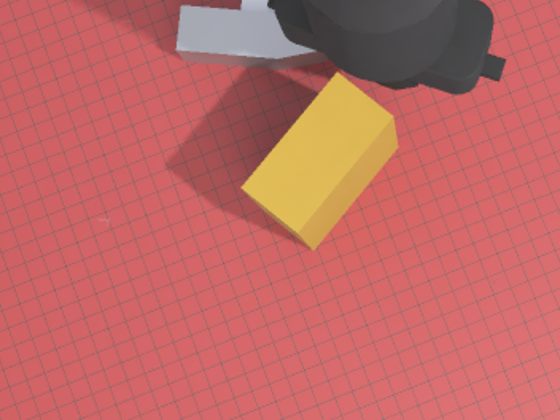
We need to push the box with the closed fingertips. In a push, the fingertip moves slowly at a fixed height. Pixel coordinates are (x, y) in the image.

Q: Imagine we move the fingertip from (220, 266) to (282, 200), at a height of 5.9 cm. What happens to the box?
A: It slides along with almost no turn.
